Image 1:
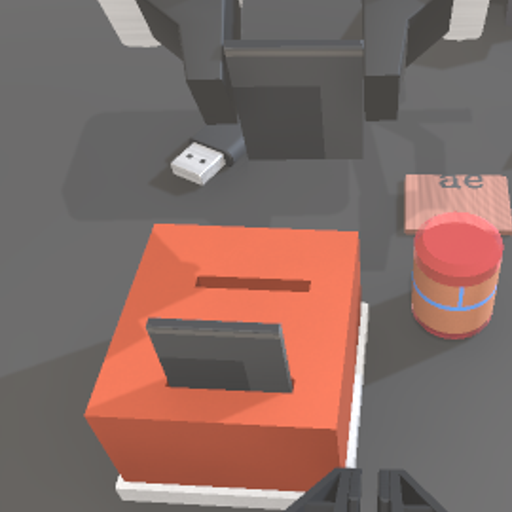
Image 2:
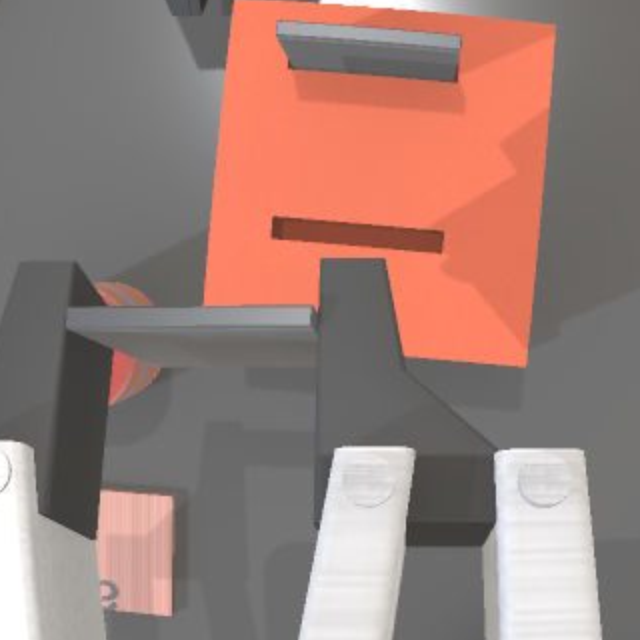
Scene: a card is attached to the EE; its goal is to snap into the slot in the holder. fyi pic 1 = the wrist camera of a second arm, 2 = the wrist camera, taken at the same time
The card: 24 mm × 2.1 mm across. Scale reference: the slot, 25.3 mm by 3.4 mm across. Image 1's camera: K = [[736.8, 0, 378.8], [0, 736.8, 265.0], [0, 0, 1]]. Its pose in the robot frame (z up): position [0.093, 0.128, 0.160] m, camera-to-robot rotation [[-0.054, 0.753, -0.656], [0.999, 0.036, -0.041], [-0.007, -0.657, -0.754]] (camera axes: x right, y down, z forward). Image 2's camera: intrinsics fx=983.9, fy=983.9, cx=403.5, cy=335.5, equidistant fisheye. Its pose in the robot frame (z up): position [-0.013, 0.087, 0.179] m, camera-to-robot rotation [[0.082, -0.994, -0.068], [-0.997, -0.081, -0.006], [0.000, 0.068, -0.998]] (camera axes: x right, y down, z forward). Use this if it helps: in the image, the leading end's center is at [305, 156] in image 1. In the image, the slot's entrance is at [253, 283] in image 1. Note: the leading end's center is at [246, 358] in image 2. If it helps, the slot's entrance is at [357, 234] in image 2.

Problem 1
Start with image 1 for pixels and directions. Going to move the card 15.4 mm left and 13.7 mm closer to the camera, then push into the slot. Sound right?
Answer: Not yet. Swing the card's rear end 12° farther from the camera, pivoting on its leading end. Twist it 5° clockwise, as seen from its rear end. Then make that move, and push it straight in.

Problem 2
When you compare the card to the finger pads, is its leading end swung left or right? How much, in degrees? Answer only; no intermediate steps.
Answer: 1° left
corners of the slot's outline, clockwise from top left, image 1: [198, 275], [311, 280], [309, 292], [194, 287]
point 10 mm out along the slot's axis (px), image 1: [246, 253]
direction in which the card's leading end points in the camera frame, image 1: [-0.02, 0.48, 0.88]
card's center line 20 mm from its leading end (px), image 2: [212, 335]
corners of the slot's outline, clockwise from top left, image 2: [272, 216], [444, 231], [442, 254], [270, 238]
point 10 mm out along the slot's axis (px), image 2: [353, 232]
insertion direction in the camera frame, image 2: [0.00, -0.07, 1.00]
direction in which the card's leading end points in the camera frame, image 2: [0.02, 0.15, 0.99]
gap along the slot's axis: 22.3 mm
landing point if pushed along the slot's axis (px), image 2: [270, 345]
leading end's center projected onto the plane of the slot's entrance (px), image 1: [313, 229]

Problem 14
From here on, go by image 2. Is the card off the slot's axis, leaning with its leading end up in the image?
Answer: no

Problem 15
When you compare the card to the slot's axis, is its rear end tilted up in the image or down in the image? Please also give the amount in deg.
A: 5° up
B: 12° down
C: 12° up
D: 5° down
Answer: C
